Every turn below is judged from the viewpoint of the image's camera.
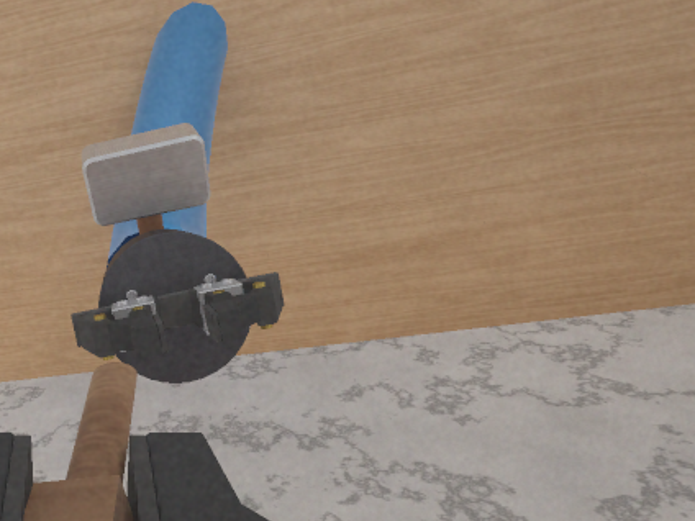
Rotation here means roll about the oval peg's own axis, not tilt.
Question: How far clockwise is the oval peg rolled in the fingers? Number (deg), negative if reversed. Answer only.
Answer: -16

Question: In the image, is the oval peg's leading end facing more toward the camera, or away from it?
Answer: away
